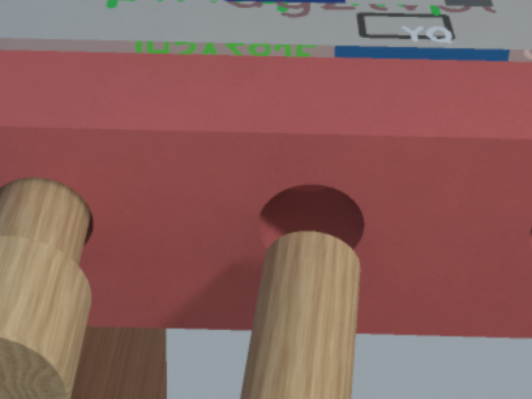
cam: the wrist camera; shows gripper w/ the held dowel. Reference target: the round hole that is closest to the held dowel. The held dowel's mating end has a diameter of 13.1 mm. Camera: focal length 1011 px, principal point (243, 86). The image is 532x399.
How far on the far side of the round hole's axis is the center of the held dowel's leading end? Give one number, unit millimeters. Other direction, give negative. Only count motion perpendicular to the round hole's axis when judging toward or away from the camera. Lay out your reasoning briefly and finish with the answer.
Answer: Tip at (311, 265), round hole at (310, 226)
Gap along the axis ≈ 3.9 mm
Pushed straight in, it lands at (311, 246)
Its miss has a component of 19.8 px farther from the camera
Scale that way ≈ 5.54 px/mm
Offset = 19.8 / 5.54 = 3.6 mm
So: +3.6
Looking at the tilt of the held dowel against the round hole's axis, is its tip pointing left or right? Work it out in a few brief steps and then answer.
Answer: Tip at (311, 265)
10 mm back along its center line: (304, 323)
If it were straight, that would be at (314, 319)
The difference has a component of 9.4 px left
At about 7.86 px/mm, that's 9.4 / 7.86 = 1.2 mm
Its tail end leans asin(1.2 / 10) = 7° that way, so its tip points right
So: Right
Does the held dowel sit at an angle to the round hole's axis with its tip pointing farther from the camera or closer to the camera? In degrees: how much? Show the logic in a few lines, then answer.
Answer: If it were straight, the held dowel would be seen about 43° from end-on
It's seen about 48° from end-on
Its tail end leans 48 - 43 = 5° farther from the camera, so its tip points closer to the camera
So: 5 degrees closer
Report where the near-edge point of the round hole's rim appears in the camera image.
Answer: (309, 184)
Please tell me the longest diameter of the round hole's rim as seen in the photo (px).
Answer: 106
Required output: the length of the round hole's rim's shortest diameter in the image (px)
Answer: 81
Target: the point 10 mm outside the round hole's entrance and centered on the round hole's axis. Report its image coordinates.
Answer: (312, 277)
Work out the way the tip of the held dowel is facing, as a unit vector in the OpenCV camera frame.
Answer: [0.14, -0.60, 0.78]
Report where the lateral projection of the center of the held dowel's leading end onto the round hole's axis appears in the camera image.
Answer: (311, 245)
